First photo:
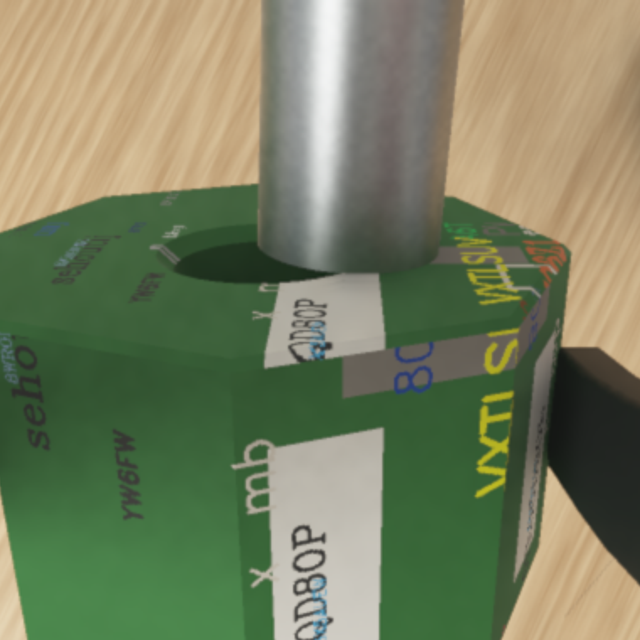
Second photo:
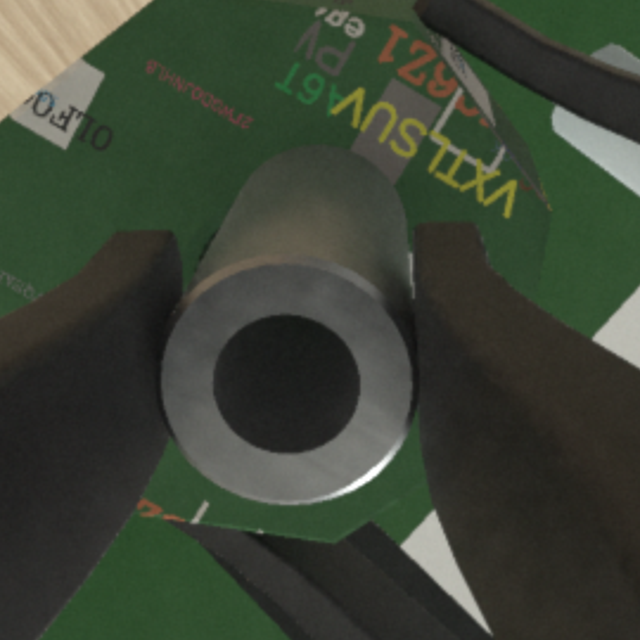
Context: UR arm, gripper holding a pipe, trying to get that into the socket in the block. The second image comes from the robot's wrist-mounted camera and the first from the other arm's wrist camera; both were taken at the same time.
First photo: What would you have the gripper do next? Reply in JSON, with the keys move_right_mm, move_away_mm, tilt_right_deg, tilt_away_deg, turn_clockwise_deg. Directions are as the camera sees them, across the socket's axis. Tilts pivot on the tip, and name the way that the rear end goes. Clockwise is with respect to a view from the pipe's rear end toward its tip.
{"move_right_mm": -10.6, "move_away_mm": 0.7, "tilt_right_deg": -3, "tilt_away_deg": 1, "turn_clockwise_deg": 0}
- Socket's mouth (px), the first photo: (265, 250)
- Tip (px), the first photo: (348, 245)
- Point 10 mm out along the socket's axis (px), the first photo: (262, 171)
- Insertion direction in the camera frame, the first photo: [0.00, 0.90, 0.43]
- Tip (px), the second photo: (319, 231)
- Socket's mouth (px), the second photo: (278, 294)
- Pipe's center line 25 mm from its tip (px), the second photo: (308, 280)
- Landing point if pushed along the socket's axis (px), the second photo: (319, 230)
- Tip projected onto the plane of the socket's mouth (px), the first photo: (348, 251)
